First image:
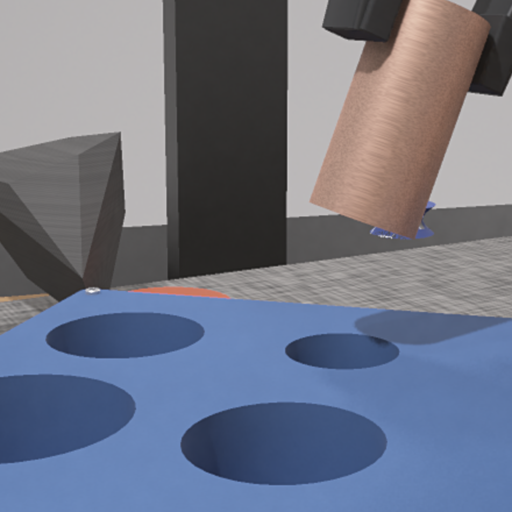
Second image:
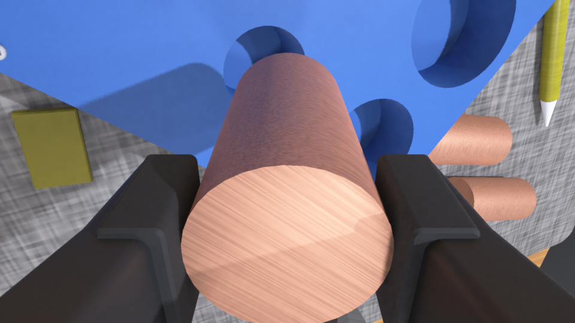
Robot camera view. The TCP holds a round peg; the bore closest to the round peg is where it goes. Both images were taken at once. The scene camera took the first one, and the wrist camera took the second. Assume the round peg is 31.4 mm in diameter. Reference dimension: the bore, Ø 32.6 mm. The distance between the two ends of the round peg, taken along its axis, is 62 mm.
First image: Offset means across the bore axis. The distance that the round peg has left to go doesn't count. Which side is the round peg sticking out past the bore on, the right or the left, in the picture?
right
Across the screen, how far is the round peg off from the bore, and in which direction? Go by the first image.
4.8 mm to the right
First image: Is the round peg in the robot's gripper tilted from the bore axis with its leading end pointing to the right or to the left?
Left
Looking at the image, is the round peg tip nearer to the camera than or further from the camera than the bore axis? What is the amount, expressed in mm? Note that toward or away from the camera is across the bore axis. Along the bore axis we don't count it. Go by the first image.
2.8 mm further
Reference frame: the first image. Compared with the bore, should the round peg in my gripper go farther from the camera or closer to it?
It should go closer to the camera.
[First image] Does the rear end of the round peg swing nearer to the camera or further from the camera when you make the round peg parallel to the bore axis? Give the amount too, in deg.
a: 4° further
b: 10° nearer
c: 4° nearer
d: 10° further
b
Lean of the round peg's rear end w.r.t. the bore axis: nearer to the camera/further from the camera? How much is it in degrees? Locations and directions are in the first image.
10° further
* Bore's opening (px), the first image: x=342, y=350
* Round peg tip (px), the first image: x=361, y=220
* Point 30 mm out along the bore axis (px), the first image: x=344, y=247
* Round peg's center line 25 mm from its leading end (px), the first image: x=392, y=136
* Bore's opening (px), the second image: x=266, y=71
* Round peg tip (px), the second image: x=287, y=107
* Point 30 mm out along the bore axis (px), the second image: x=296, y=96
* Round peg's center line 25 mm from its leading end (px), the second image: x=287, y=145
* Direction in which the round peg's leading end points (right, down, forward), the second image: [0.00, -0.48, 0.88]
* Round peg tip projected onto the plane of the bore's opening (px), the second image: x=252, y=73
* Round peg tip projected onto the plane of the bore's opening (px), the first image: x=359, y=347
